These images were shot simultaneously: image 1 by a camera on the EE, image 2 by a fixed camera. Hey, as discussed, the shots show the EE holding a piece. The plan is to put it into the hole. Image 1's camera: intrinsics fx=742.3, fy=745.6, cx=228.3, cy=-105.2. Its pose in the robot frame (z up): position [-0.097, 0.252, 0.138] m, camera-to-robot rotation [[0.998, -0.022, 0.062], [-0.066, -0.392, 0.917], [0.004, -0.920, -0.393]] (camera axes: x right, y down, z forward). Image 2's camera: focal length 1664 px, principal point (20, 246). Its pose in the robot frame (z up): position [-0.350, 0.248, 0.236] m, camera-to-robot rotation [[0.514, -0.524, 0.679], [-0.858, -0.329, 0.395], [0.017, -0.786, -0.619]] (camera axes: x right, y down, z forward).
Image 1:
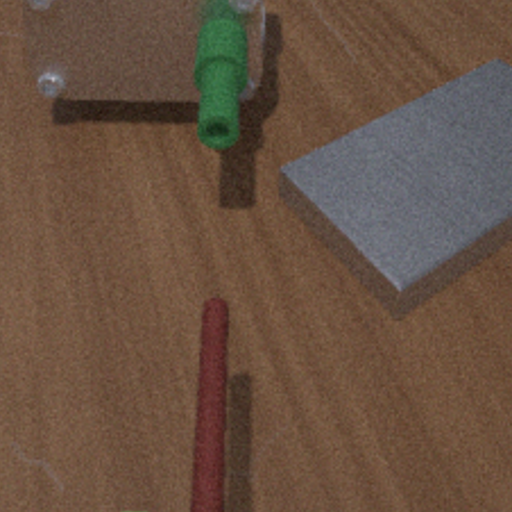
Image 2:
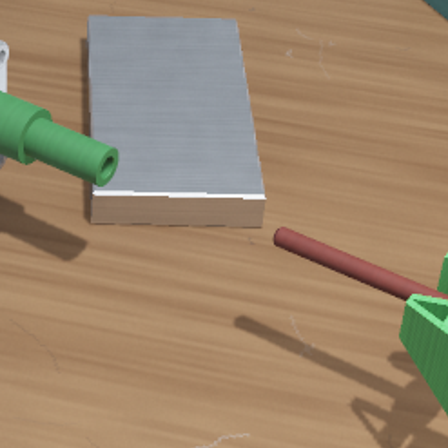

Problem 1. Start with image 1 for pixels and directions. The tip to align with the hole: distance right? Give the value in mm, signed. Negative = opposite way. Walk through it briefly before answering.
Tip at (215, 303), hole at (217, 132)
Gap along the axis ≈ 40.4 mm
Pushed straight in, it lands at (223, 132)
Its miss has a component of 5.2 px right
Scale that way ≈ 4.69 px/mm
Offset = 5.2 / 4.69 = 1.1 mm
Answer: -1.1

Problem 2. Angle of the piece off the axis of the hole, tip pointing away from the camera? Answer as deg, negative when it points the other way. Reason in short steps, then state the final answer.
If it were straight, the piece would be seen about 52° from end-on
It's seen about 52° from end-on
Its rear end leans 52 - 52 = 0°
Answer: 0
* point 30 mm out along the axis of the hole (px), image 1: (211, 250)
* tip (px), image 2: (276, 234)
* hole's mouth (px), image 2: (107, 167)
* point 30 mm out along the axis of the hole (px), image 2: (229, 219)
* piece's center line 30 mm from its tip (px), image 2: (412, 292)
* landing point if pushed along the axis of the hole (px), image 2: (110, 164)

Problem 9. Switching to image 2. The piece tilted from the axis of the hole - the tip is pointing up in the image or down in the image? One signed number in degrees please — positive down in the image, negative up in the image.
0
